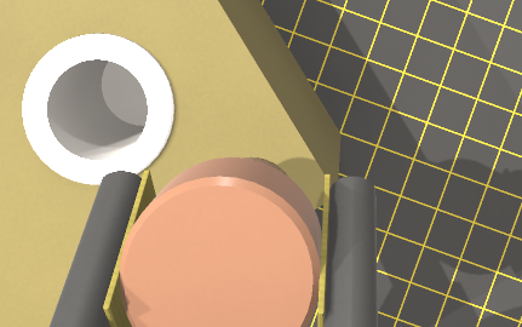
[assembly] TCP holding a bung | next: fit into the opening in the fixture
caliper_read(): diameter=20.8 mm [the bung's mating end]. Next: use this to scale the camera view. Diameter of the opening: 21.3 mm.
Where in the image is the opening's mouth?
[97, 109]
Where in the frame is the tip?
[251, 202]
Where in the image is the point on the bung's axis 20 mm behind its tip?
[233, 243]
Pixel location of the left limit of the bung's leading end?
[206, 202]
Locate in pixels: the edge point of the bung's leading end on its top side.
[251, 157]
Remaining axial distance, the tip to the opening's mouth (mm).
14.0 mm
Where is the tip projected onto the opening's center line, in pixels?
[70, 124]
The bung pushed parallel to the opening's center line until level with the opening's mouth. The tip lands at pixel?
[260, 179]
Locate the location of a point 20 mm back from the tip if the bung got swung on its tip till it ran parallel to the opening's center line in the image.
[233, 243]
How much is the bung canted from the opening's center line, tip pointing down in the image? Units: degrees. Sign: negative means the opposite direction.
0.0
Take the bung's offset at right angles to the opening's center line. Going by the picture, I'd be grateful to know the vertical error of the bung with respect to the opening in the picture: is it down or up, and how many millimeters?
Down, 14.8 mm
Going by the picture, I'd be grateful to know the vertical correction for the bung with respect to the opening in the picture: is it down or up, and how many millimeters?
Up, 14.8 mm
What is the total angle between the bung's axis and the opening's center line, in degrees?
0.0
